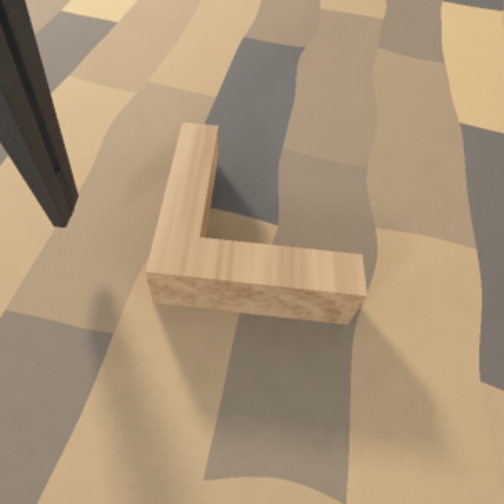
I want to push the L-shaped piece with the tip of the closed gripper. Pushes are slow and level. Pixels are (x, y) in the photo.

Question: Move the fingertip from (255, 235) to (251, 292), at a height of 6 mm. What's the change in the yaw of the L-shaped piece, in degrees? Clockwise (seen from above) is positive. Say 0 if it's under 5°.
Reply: 13
